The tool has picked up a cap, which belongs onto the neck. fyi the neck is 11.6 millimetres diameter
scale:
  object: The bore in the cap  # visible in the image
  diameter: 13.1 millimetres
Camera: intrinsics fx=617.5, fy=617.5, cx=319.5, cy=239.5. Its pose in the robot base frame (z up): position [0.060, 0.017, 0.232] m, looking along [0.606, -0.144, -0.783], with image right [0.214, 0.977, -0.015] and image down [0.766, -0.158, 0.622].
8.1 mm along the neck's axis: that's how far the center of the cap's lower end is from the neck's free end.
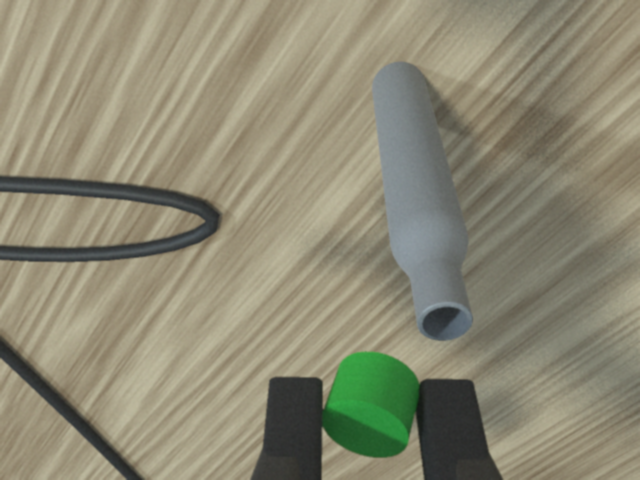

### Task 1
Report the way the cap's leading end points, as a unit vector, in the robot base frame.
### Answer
[0.06, 0.27, -0.96]
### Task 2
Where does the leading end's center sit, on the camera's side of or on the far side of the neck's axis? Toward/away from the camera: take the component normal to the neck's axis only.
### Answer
Far side
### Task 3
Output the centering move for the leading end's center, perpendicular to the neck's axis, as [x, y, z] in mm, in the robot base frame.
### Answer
[-5.5, 15.3, 0.0]
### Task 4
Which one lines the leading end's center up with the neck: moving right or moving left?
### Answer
Right
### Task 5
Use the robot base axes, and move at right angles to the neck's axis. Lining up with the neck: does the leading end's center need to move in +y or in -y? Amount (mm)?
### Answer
+y, 15.3 mm
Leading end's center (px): (378,379)
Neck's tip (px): (445,322)
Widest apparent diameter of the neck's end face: 56 px
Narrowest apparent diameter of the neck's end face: 38 px
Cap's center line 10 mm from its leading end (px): (367,419)
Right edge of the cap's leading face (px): (420,384)
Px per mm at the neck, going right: 4.9
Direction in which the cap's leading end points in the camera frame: [0.29, -0.60, 0.75]
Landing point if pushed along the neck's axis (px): (376,349)
